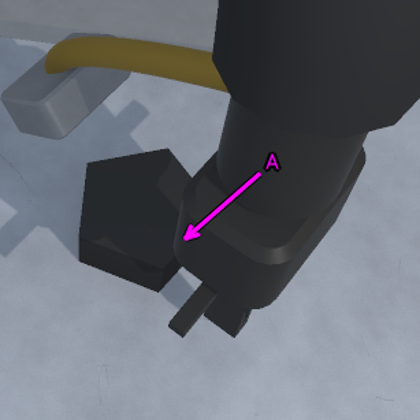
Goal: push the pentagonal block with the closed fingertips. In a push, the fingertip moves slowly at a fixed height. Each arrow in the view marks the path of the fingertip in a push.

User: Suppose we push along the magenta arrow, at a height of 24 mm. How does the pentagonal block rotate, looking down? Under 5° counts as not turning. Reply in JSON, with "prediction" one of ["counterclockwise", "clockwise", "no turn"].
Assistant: {"prediction": "clockwise"}
